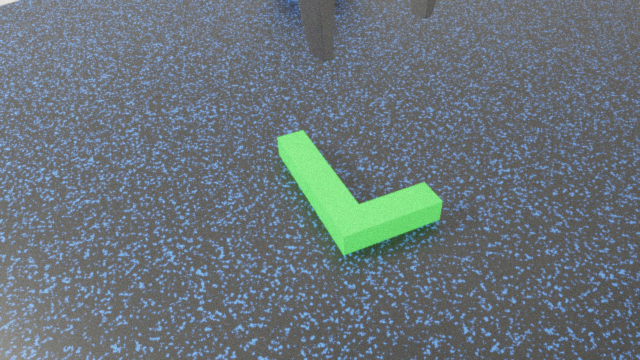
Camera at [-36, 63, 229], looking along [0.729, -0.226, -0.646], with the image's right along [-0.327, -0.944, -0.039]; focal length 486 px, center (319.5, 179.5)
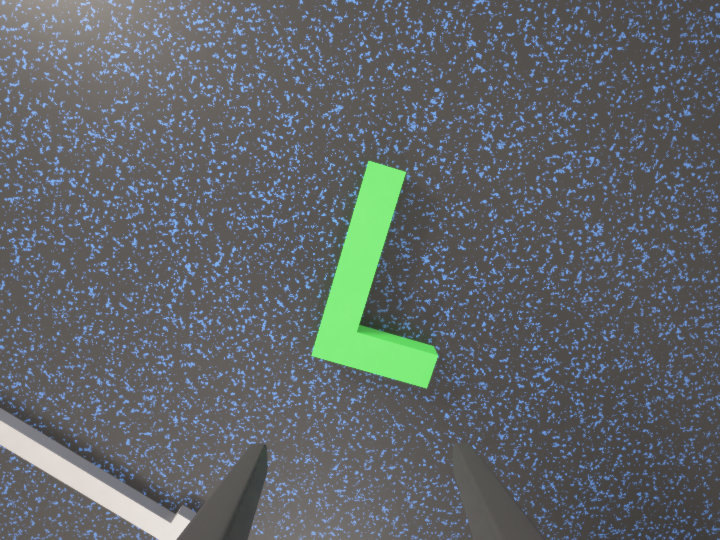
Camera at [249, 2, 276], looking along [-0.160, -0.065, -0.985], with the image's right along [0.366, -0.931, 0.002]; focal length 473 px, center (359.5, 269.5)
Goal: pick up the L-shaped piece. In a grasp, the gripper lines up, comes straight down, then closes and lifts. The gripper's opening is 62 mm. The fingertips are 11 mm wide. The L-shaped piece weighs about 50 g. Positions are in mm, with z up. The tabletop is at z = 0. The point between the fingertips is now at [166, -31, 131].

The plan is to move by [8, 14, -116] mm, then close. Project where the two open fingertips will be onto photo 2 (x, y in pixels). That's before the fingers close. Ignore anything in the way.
[287, 323] and [396, 322]

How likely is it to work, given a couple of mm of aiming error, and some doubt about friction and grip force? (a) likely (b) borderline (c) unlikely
b
